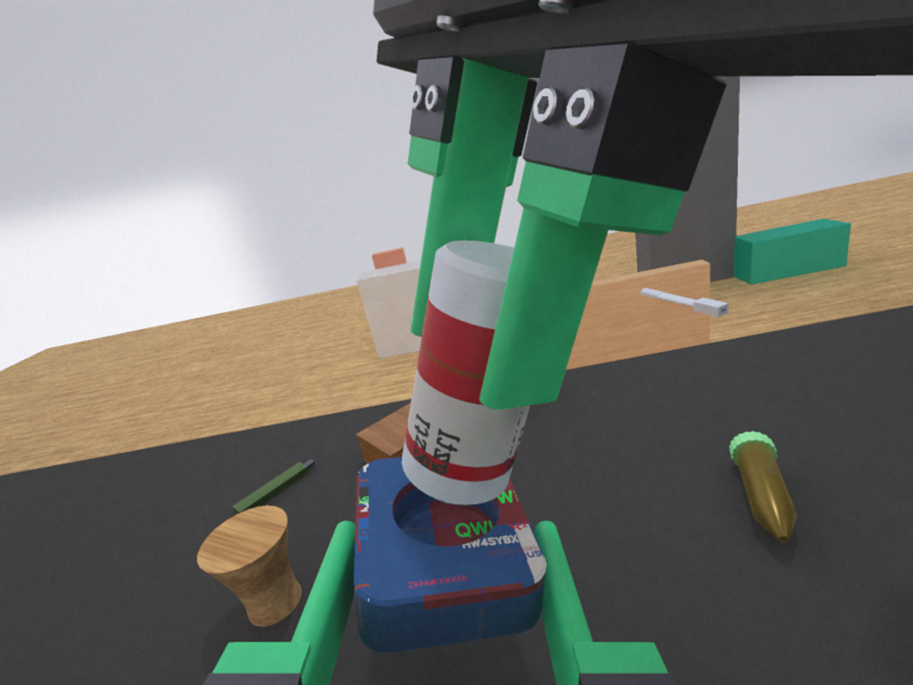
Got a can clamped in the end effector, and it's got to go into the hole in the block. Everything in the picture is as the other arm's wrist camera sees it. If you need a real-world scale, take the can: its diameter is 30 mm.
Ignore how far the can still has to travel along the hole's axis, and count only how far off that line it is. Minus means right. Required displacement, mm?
2 mm
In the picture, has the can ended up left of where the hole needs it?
No
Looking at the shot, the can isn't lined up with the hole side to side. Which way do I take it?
Left
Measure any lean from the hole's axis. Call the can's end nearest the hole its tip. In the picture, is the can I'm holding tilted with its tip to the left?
Yes
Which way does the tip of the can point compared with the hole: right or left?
Left
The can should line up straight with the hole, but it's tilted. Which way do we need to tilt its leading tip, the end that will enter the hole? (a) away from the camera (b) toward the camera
b
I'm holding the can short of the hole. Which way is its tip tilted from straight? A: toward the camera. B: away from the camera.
B
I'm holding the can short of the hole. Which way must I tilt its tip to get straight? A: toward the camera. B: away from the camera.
A
